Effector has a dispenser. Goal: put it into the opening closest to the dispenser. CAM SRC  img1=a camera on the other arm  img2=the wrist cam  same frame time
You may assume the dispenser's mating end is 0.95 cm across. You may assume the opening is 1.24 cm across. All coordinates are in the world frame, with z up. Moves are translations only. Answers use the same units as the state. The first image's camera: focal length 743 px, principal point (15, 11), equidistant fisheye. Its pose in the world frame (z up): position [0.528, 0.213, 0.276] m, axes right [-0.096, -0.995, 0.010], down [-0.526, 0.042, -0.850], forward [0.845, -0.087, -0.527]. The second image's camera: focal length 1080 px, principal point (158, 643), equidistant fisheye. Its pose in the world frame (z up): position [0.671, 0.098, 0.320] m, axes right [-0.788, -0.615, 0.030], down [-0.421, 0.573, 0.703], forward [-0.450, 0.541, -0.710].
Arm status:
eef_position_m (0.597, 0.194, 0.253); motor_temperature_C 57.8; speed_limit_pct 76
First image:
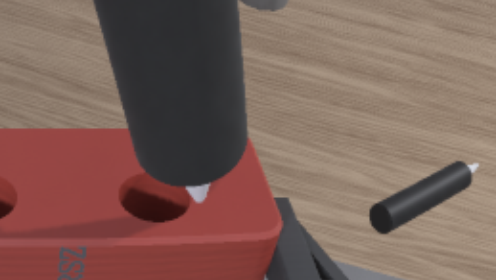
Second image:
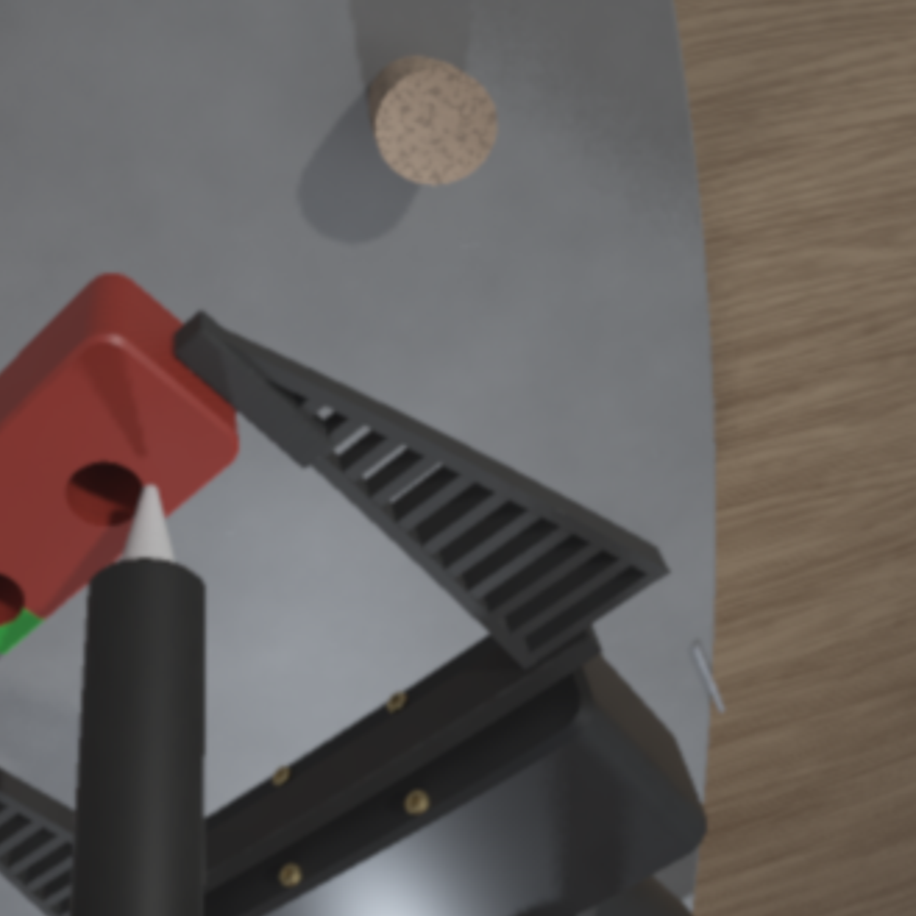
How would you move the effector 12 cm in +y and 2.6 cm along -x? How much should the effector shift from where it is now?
(-0.026, 0.120, 0.000)
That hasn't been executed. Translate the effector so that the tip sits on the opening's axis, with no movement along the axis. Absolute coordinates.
(0.601, 0.201, 0.253)
